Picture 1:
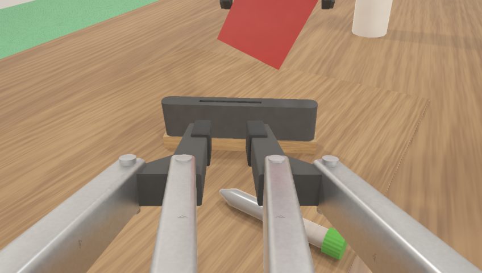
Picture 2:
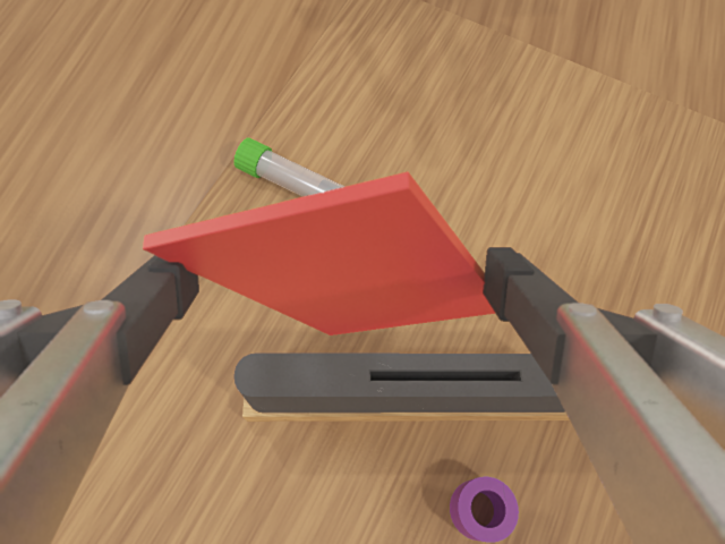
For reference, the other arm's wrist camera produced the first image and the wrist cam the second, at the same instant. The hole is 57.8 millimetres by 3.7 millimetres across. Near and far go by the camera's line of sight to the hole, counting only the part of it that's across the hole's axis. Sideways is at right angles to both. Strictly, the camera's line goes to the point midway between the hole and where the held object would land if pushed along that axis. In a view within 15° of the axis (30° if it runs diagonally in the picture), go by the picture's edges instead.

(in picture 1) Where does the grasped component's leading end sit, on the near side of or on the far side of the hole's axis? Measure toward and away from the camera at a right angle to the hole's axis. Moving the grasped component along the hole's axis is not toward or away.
near side
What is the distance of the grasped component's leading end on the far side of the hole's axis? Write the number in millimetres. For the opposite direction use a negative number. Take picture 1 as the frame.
-9
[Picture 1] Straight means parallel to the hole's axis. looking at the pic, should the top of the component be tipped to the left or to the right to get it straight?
left
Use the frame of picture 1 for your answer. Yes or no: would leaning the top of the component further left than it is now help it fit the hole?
yes
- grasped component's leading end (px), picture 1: (248, 54)
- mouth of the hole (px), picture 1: (230, 101)
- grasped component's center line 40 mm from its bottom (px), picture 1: (271, 9)
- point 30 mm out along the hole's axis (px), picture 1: (228, 71)
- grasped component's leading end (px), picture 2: (413, 319)
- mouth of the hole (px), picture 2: (446, 375)
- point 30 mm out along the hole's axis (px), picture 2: (462, 355)
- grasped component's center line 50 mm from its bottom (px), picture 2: (340, 268)
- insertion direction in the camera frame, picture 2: [-0.04, 0.39, 0.92]
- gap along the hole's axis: 48 mm
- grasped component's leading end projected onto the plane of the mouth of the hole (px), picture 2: (397, 359)
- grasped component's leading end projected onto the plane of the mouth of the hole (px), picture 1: (249, 105)
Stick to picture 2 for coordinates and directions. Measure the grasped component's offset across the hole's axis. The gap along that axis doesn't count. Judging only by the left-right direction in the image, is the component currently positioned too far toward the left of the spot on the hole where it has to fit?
Yes
